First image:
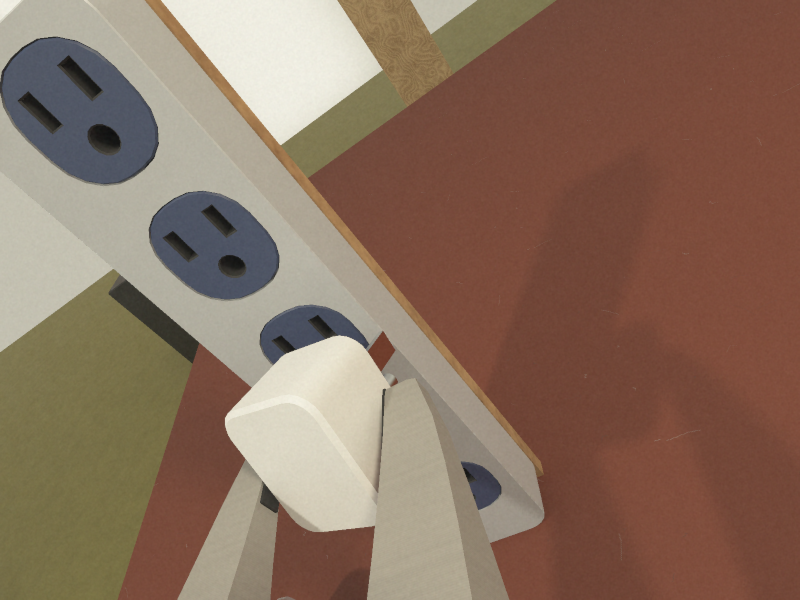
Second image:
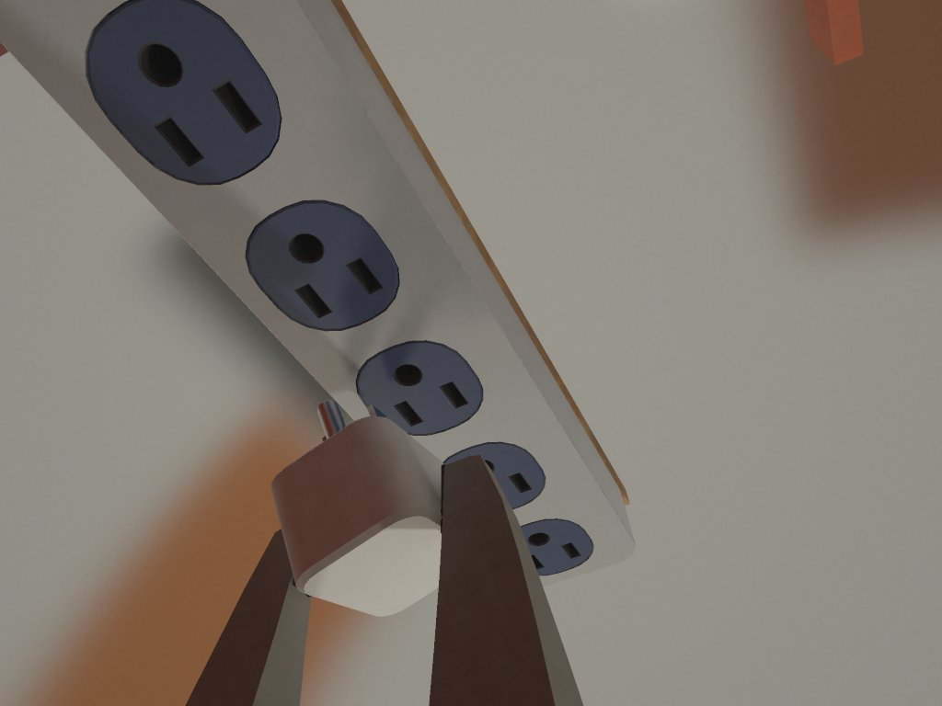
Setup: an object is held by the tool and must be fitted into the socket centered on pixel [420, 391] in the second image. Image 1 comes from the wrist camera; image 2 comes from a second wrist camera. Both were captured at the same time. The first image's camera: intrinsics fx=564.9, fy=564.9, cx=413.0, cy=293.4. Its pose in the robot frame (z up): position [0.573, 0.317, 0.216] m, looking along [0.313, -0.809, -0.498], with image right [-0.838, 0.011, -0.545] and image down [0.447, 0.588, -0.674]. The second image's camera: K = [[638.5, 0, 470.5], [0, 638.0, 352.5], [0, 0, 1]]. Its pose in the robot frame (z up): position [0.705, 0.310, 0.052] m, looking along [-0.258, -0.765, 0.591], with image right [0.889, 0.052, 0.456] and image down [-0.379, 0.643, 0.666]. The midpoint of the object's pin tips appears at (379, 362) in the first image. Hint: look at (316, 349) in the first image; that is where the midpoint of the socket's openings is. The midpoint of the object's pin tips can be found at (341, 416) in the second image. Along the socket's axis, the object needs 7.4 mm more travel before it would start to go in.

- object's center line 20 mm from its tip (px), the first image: (345, 410)
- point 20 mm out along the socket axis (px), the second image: (419, 455)
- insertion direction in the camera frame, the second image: [-0.05, -0.64, 0.76]
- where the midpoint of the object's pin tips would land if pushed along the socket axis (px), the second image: (345, 394)
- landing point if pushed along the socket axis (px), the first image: (380, 343)
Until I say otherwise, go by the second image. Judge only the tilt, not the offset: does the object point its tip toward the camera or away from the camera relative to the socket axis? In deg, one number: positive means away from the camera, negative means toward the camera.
-4
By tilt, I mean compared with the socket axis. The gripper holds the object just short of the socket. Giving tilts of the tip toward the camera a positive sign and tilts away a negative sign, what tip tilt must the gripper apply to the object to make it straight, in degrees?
-4°
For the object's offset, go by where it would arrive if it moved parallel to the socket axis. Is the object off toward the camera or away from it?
away
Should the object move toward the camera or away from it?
toward
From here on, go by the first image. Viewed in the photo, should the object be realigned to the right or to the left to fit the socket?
Left
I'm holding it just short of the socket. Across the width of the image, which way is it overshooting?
To the right.
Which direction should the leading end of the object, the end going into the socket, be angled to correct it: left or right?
left
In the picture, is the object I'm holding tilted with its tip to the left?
No
